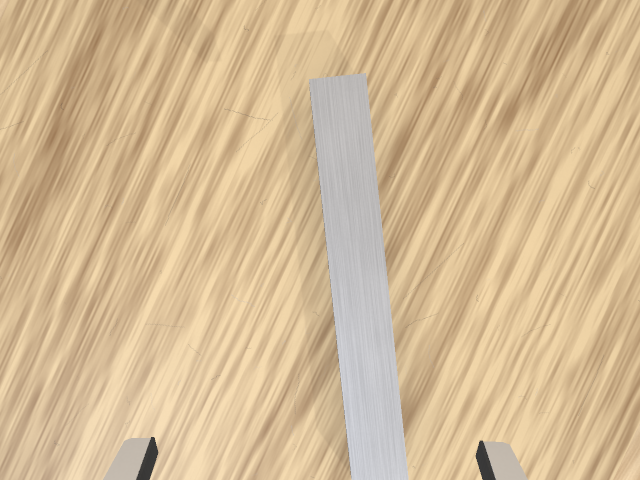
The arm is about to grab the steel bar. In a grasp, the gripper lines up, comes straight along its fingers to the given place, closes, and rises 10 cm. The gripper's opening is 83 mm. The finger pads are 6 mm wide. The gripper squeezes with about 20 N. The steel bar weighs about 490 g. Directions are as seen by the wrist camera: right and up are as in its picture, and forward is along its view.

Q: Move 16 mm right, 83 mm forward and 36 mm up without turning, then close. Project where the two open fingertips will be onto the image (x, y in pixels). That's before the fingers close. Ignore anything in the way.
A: (259, 278) and (451, 280)

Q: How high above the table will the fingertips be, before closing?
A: 6 mm

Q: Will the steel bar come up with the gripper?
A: Yes.

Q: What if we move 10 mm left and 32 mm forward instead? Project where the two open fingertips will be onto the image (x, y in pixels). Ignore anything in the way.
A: (158, 403) and (413, 405)

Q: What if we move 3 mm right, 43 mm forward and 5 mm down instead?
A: (207, 407) and (446, 409)

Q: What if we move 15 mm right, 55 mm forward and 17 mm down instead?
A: (247, 429) and (471, 431)

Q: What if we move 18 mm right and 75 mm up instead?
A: (225, 155) and (545, 158)

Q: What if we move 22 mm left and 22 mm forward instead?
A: (109, 414) and (382, 417)

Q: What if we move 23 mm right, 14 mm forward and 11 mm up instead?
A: (254, 385) and (543, 388)
